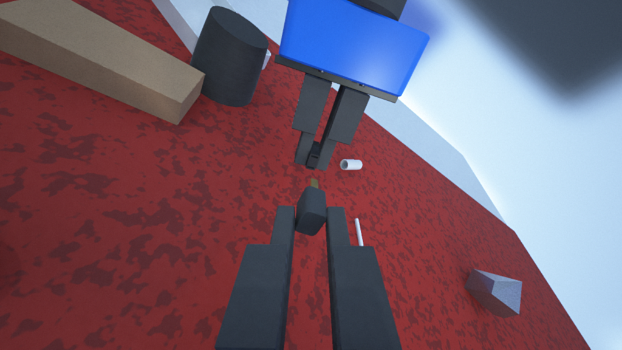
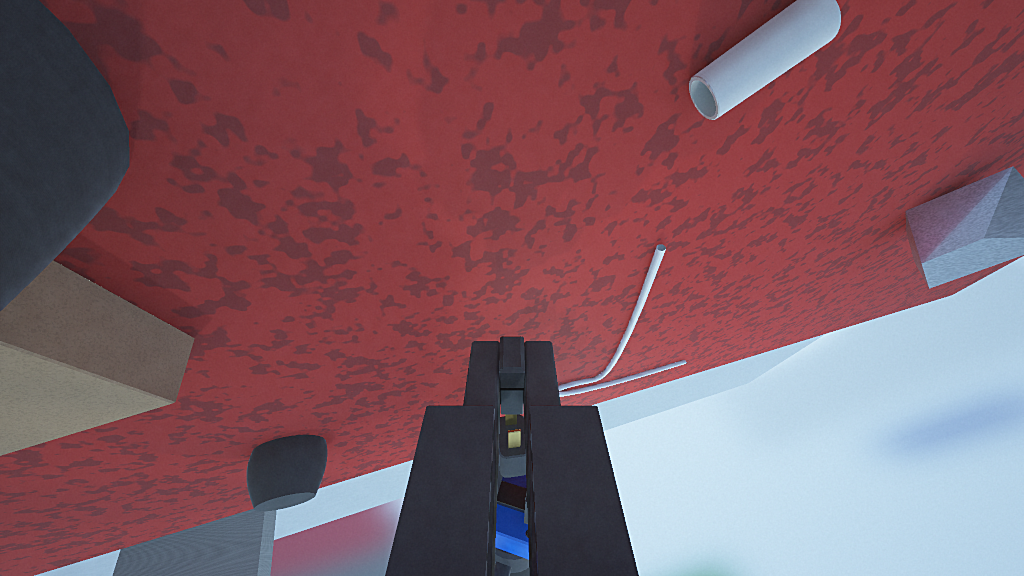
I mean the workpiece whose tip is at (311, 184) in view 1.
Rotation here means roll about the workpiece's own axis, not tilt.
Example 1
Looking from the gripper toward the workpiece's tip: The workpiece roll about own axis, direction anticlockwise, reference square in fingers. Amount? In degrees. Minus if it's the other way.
-23.7
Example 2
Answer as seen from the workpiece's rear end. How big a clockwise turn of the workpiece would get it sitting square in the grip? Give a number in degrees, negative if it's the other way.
-23.7
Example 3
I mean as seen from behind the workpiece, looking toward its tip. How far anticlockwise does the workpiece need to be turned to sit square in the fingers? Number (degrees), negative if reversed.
23.7
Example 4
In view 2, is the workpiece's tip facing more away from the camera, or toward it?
Toward
